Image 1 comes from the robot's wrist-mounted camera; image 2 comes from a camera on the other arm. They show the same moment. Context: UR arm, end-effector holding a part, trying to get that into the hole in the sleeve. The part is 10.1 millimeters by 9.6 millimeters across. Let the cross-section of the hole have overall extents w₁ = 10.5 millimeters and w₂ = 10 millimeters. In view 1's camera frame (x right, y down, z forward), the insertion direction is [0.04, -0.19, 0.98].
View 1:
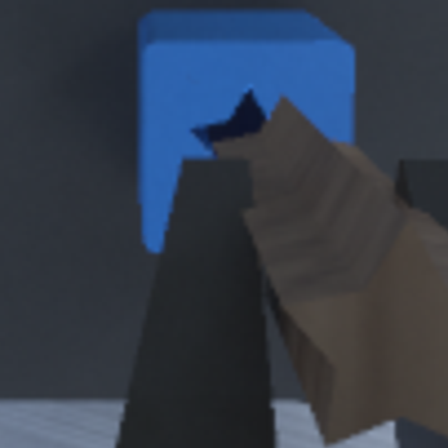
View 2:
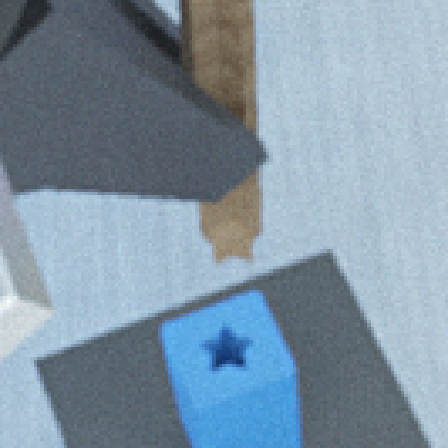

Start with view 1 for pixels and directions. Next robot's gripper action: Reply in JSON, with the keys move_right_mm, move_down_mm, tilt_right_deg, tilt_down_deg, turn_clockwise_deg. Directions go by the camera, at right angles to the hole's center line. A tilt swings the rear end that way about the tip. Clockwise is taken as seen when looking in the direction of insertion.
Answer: {"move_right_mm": -0.2, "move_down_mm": 3.5, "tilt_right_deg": 0, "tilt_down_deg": 2, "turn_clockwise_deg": 0}
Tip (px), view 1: (281, 166)
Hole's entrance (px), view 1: (247, 148)
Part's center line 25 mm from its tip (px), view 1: (316, 218)
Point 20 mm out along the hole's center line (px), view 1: (265, 185)
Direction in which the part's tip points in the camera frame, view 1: [0.04, -0.15, 0.99]
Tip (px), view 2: (232, 241)
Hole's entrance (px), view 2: (227, 349)
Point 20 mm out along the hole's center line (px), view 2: (217, 288)
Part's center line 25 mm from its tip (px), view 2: (225, 143)
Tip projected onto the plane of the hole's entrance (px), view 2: (246, 342)
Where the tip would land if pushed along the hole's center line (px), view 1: (250, 109)
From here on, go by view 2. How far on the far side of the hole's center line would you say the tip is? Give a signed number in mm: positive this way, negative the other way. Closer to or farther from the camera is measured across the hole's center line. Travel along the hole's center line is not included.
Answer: 0.6
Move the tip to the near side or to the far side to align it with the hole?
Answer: Near side
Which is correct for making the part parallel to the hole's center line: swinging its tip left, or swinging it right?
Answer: Right
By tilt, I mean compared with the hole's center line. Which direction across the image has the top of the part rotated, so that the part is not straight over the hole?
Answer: Right
